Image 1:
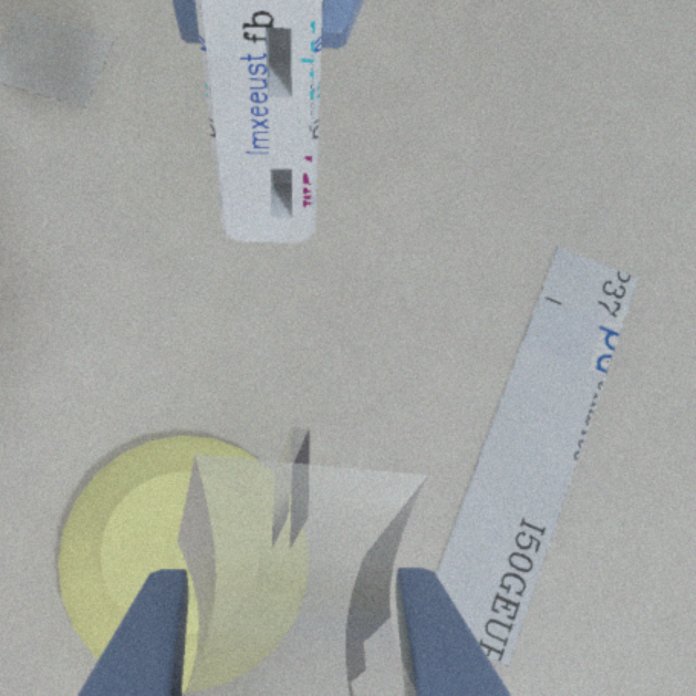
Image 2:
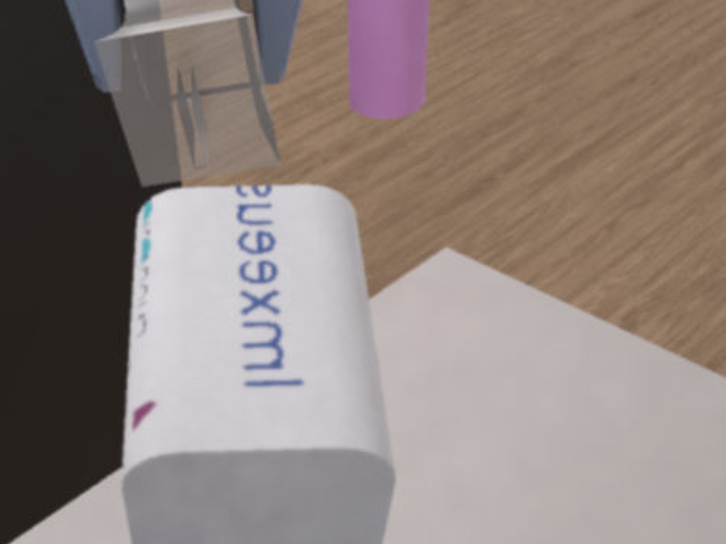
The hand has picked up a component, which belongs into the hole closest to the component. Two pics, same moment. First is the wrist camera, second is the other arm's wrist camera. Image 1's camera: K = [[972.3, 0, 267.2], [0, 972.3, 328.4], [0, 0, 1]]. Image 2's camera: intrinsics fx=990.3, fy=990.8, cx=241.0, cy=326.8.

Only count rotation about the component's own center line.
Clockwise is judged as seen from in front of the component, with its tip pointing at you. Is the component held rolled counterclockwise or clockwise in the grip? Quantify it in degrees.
counterclockwise, 10°
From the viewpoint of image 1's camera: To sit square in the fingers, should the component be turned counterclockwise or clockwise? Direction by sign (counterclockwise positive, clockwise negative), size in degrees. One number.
10
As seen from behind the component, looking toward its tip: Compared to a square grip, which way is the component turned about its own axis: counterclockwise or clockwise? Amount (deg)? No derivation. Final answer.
clockwise, 10°
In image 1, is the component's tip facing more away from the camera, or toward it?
away
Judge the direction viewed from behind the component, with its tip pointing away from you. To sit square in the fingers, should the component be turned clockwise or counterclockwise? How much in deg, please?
counterclockwise, 10°
